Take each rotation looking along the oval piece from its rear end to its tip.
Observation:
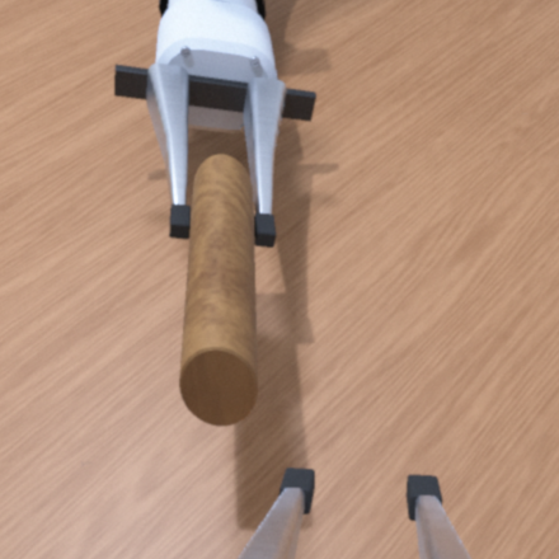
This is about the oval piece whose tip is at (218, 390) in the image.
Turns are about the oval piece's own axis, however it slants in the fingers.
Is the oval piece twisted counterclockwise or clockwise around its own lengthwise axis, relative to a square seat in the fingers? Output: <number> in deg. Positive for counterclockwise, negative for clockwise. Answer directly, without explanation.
-11.4
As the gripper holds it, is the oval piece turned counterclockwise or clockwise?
clockwise
